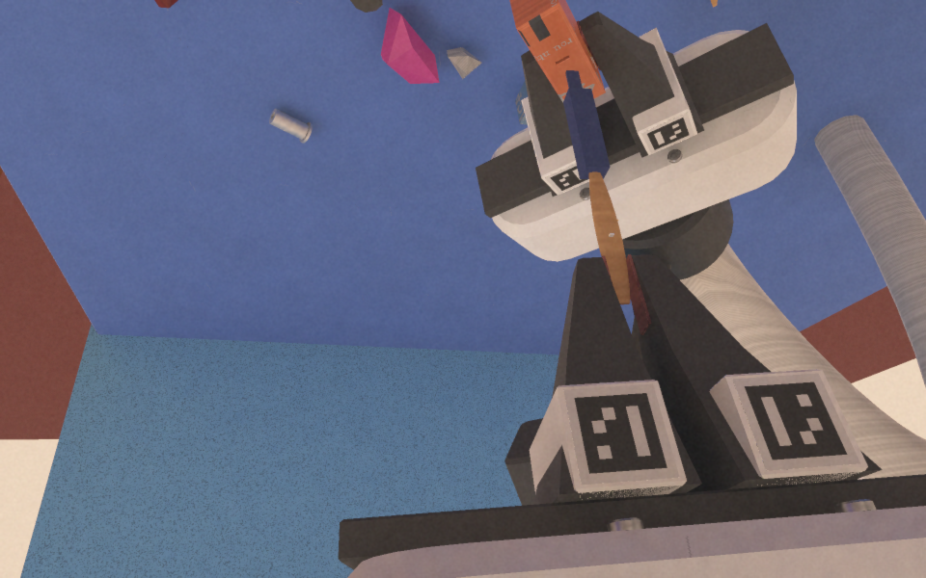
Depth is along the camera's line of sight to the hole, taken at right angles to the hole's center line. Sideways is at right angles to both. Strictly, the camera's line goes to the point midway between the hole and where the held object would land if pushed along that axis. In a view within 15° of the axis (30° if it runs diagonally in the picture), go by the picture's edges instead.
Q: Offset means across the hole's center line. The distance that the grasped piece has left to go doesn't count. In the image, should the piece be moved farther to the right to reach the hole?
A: No

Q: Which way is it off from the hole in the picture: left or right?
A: Right

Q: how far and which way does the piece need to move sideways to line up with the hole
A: 2 mm left

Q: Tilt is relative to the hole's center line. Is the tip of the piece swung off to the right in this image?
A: Yes.

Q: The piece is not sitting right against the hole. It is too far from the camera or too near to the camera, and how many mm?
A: Too far from the camera, by 2 mm.

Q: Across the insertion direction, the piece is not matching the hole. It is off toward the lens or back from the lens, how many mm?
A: Back from the lens, 2 mm.

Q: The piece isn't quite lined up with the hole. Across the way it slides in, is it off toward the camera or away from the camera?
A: away

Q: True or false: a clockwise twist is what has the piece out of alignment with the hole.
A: True

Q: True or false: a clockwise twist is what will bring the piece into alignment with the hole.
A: False

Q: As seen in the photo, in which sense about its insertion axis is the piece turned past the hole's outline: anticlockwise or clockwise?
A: clockwise
